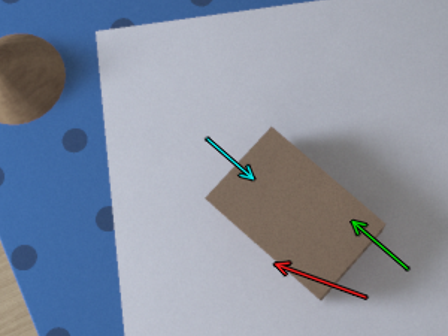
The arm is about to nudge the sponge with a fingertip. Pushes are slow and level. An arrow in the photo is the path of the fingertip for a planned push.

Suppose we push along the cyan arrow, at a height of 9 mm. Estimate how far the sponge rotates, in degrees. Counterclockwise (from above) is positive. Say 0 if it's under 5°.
0
